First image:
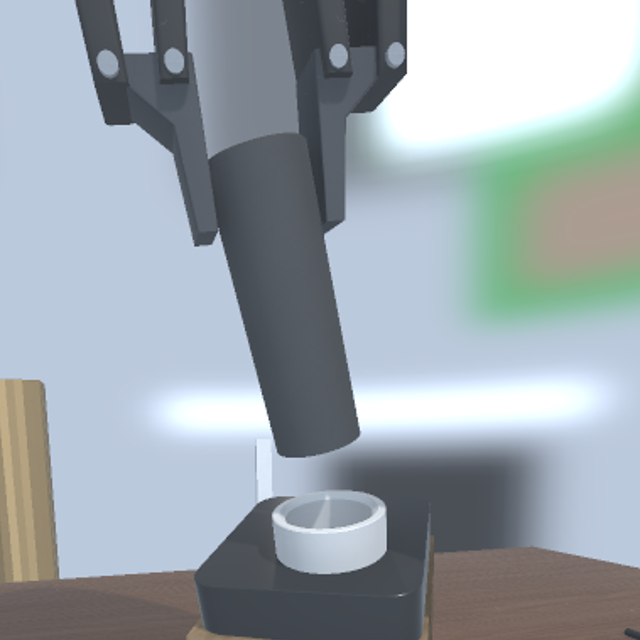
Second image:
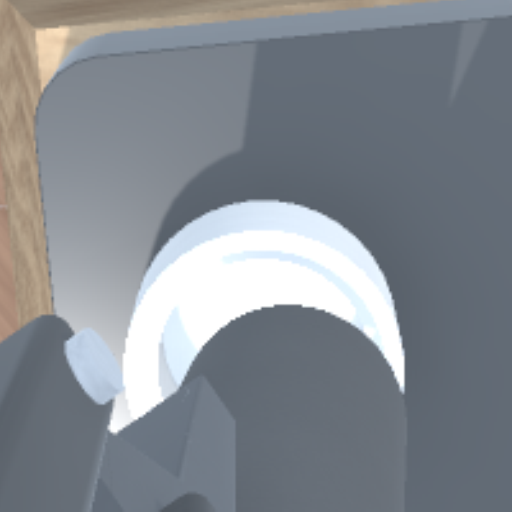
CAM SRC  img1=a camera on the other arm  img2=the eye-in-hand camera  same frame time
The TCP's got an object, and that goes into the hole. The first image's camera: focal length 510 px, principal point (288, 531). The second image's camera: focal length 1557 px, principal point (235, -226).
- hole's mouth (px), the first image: (328, 509)
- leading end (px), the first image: (318, 441)
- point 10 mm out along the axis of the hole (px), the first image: (326, 481)
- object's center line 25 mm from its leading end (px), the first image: (301, 366)
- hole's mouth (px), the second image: (263, 371)
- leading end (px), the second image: (291, 421)
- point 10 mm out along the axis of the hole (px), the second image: (263, 401)
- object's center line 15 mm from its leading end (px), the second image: (280, 463)
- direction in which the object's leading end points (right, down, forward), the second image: [0.12, 0.09, 0.99]
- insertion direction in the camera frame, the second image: [0.03, -0.02, 1.00]
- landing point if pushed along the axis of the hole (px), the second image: (290, 350)
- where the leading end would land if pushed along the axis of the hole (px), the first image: (323, 504)
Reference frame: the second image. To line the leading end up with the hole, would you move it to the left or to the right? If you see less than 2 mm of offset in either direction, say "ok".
left
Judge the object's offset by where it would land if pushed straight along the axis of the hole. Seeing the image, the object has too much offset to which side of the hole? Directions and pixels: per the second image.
The right
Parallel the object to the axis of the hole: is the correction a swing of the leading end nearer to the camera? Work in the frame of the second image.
yes
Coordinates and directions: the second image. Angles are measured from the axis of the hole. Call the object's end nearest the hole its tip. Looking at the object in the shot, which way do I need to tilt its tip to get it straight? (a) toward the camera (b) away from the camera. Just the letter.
a
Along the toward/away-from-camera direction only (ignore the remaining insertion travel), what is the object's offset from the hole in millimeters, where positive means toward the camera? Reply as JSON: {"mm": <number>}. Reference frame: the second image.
{"mm": 3}
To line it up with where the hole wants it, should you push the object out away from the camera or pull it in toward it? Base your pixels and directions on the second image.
Push out
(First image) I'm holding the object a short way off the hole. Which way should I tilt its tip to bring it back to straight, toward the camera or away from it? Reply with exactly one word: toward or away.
toward
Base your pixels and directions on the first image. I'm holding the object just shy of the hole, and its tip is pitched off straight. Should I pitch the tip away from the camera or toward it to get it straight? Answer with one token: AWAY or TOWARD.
TOWARD
